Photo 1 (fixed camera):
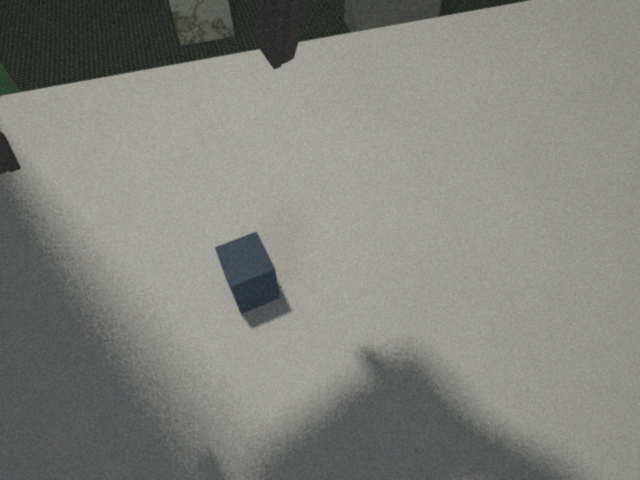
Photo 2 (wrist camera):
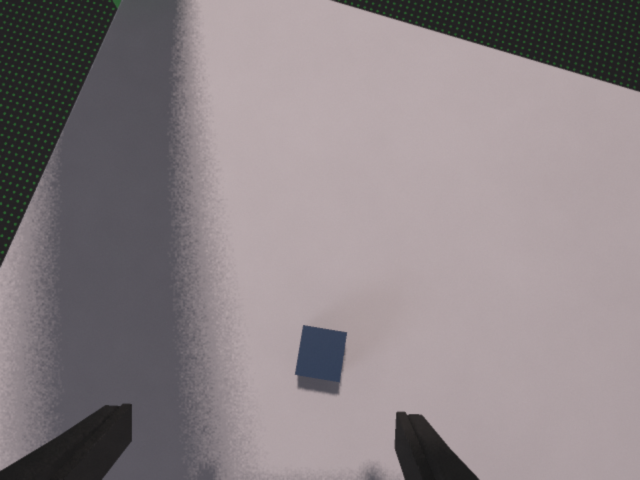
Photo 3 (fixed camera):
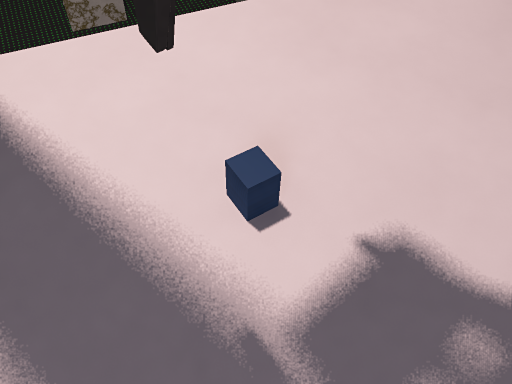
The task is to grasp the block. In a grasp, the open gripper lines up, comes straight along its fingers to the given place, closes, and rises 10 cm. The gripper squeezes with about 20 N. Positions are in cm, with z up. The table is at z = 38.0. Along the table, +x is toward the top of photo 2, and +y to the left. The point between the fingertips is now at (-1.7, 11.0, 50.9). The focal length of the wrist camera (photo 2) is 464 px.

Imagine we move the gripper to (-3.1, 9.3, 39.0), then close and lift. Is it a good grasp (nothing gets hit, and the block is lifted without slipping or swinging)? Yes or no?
No
